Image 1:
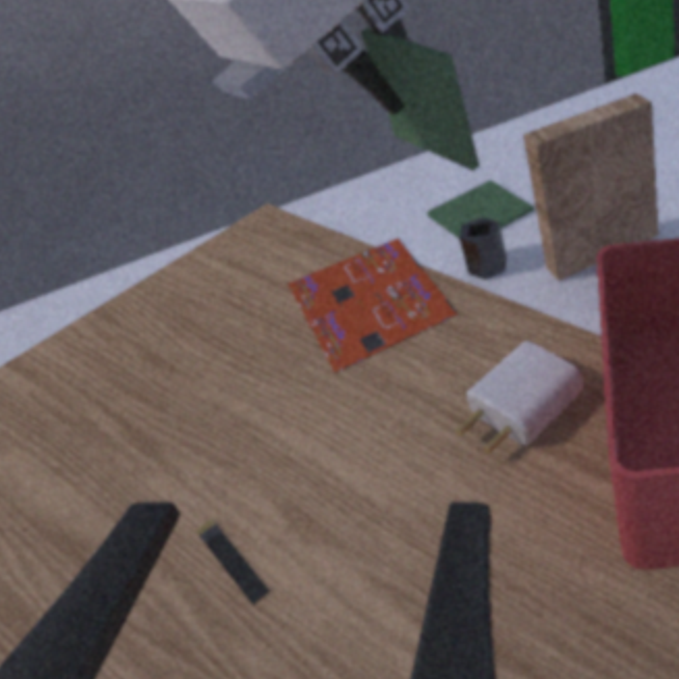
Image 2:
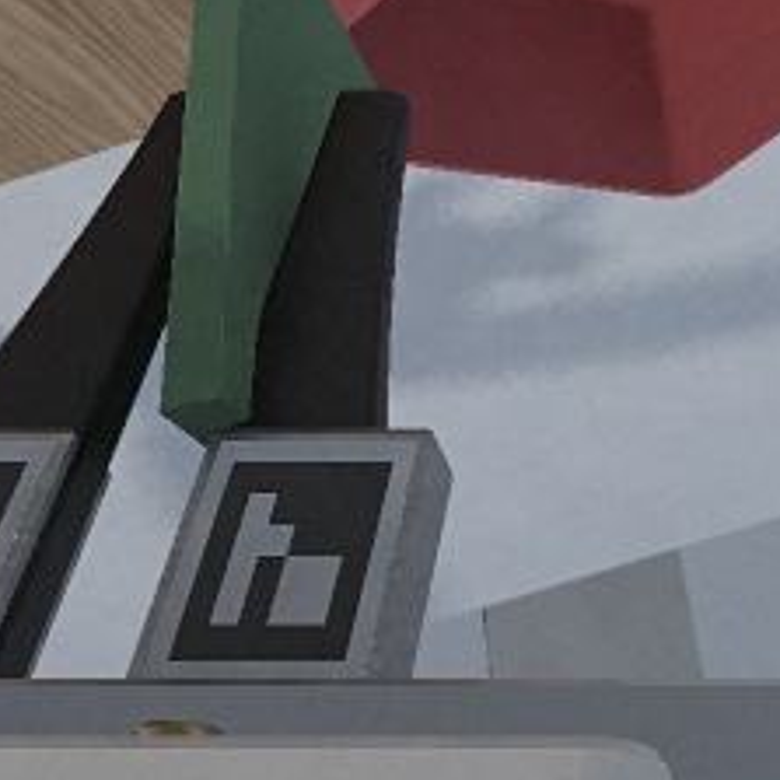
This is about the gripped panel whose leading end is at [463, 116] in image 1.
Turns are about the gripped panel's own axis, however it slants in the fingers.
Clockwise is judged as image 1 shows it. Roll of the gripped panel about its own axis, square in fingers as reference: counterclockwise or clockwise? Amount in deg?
Clockwise, 15.3 degrees
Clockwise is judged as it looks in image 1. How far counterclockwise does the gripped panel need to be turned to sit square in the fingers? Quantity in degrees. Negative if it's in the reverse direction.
15.3
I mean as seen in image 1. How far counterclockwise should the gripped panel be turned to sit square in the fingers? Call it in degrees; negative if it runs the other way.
15.3
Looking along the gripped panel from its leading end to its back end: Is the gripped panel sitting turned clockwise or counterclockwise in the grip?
Clockwise
